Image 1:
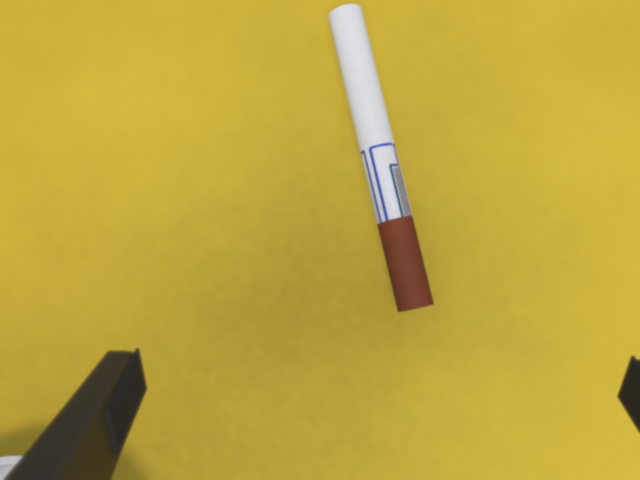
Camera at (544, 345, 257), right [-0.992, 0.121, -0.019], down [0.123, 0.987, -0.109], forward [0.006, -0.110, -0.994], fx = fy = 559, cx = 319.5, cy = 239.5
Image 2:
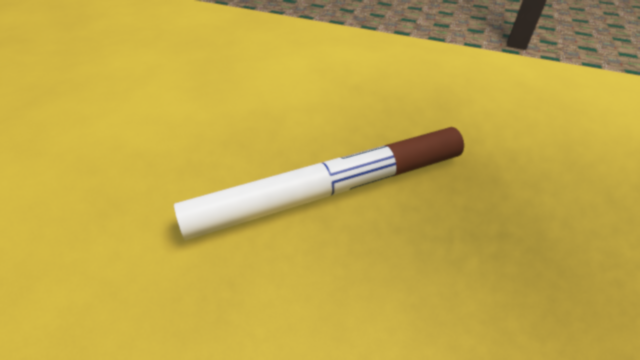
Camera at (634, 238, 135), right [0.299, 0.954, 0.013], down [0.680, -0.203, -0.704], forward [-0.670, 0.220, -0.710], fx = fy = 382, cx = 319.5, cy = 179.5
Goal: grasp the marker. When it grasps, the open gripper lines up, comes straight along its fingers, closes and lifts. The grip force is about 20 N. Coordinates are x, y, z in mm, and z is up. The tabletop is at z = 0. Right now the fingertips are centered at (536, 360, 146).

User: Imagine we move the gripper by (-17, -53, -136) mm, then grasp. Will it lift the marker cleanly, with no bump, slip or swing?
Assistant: Yes
